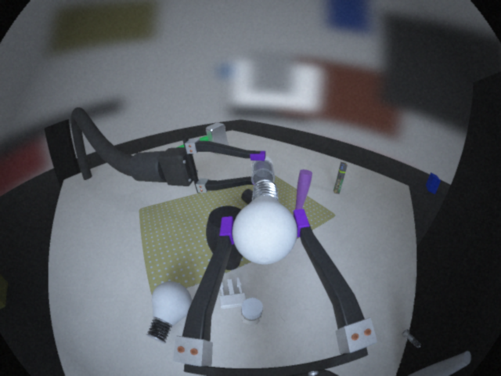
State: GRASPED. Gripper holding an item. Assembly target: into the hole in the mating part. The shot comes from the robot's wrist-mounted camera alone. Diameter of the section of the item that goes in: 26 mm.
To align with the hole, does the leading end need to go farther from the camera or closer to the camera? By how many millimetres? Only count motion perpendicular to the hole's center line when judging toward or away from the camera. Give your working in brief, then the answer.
Leading end at [265, 188], hole at [263, 179]
Gap along the axis ≈ 44.7 mm
Pushed straight in, it lands at [263, 167]
Its miss has a component of 11.2 px closer to the camera
Scale that way ≈ 0.66 px/mm
Offset = 11.2 / 0.66 = 17.0 mm
Answer: 17.0 mm farther

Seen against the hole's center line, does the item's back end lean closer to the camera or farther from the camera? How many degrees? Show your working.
Leading end at [265, 188]
50 mm back along its center line: [264, 225]
If it were straight, that would be at [267, 224]
The difference has a component of 1.0 px farther from the camera
At about 0.79 px/mm, that's 1.0 / 0.79 = 1.3 mm
Its back end leans asin(1.3 / 50) = 1° that way, so its leading end points closer to the camera
Answer: 1° farther

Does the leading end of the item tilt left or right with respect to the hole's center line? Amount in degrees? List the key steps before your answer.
Leading end at [265, 188]
50 mm back along its center line: [264, 225]
If it were straight, that would be at [267, 224]
The difference has a component of 2.4 px left
At about 1.19 px/mm, that's 2.4 / 1.19 = 2.0 mm
Its back end leans asin(2.0 / 50) = 2° that way, so its leading end points right
Answer: 2° right

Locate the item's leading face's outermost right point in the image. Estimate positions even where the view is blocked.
[276, 188]

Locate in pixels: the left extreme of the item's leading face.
[254, 189]

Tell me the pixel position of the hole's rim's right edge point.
[273, 178]

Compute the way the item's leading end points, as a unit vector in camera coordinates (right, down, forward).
[0.07, -0.61, 0.79]

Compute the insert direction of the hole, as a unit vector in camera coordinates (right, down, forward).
[0.03, -0.59, 0.81]
